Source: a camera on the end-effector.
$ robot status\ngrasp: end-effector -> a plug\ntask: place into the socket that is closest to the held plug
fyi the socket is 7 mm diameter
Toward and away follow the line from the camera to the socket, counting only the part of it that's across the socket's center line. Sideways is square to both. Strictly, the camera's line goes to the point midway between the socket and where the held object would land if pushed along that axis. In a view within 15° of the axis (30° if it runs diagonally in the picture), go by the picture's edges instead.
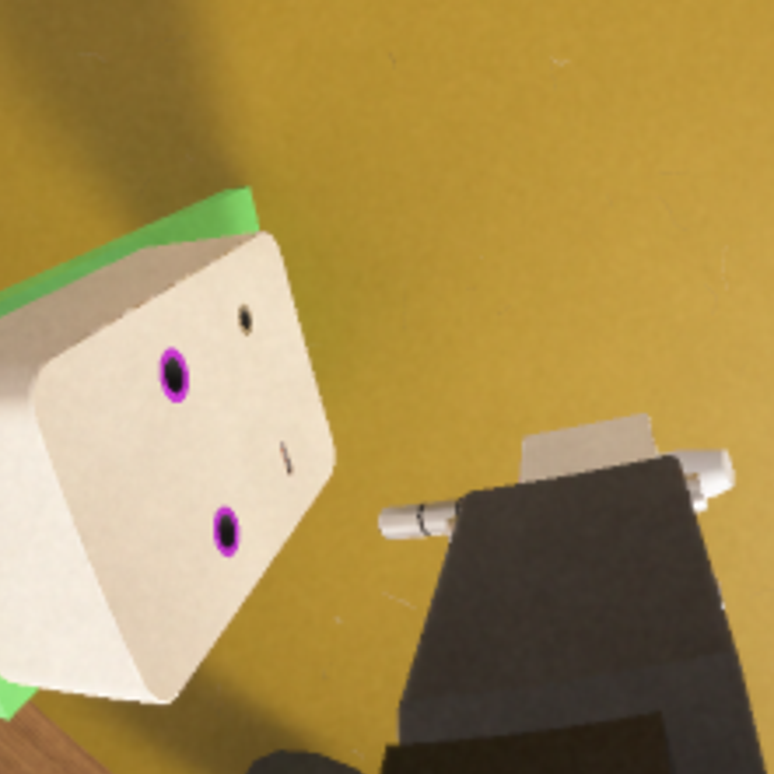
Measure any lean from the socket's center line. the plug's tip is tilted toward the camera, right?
no
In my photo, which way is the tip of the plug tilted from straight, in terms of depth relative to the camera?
Away from the camera
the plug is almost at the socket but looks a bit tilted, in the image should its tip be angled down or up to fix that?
its tip should be angled up.
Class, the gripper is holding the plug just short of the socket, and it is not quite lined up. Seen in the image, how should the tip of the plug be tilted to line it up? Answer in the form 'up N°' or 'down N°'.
up 1.7°
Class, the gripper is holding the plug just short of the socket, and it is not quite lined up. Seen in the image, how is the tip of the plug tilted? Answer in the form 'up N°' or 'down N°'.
down 1.7°
